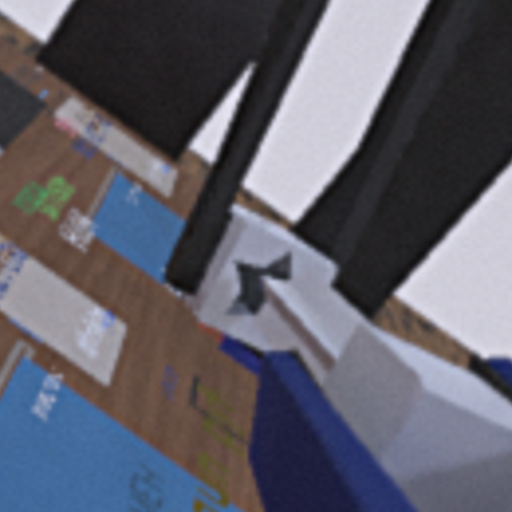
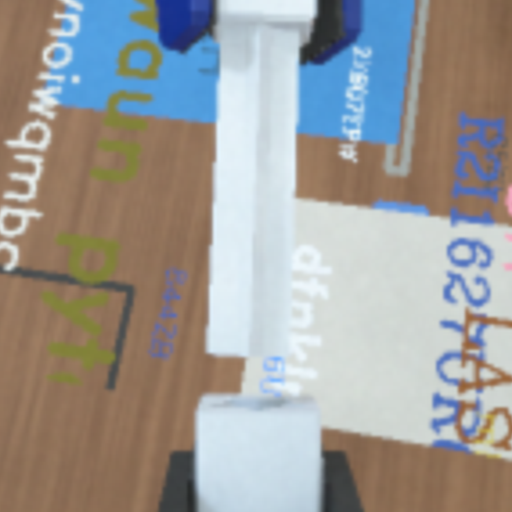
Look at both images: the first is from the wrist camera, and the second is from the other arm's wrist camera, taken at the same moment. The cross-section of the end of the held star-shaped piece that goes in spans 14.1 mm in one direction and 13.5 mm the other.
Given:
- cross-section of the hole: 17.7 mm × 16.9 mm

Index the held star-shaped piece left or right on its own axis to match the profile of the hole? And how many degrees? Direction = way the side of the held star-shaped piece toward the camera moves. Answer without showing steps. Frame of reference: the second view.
0°
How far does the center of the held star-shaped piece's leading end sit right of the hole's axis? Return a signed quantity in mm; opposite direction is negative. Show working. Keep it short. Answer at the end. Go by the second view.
Tip at [248, 354], hole at [258, 403]
Gap along the axis ≈ 8.2 mm
Pushed straight in, it lands at [248, 403]
Its miss has a component of 9.8 px left
Scale that way ≈ 5.83 px/mm
Offset = 9.8 / 5.83 = 1.7 mm
Final answer: -1.7
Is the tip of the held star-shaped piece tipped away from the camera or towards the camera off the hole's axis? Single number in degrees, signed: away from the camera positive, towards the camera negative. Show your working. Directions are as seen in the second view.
If it were straight, the held star-shaped piece would be seen about 85° from end-on
It's seen about 86° from end-on
Its tail end leans 86 - 85 = 1° away from the camera, so its tip points towards the camera
Final answer: -1
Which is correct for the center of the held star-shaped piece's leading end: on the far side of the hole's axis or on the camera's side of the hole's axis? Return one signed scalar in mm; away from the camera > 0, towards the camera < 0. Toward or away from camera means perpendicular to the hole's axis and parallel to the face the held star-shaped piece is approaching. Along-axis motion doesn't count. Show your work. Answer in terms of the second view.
The second view: tip at [248, 354], hole at [258, 403]
The first view: tip at [288, 302], hole at [267, 293]
Let g be the gap along the axis, d the offset away from the second view's camera, and s the offset to the right in the second view
s ≈ -1.7 mm
In the second view it looks 8.0 mm out along the axis: 0.99 g + 0.13 d = 8.0
In the first view it looks -1.4 mm across the axis (down is positive): 0.96 d + 0.28 s = -1.4
Solving: g = 8.2 mm, d = -1.0 mm
Final answer: -1.0
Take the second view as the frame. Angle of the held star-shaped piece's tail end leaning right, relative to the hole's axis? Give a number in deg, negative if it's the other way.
2
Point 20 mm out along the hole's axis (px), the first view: [296, 319]
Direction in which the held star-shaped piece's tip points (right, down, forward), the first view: [0.04, -0.27, 0.96]
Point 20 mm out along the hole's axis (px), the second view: [257, 284]
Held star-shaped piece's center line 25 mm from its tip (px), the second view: [253, 209]
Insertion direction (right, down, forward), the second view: [0.00, 0.99, -0.17]
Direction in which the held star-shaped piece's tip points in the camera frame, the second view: [-0.04, 0.98, -0.19]
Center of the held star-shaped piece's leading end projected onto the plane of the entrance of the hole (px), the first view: [277, 292]
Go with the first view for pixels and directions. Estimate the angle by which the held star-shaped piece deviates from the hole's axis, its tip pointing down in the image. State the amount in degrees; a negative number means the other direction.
0
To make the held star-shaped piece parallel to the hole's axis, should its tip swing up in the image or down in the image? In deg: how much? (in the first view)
0°
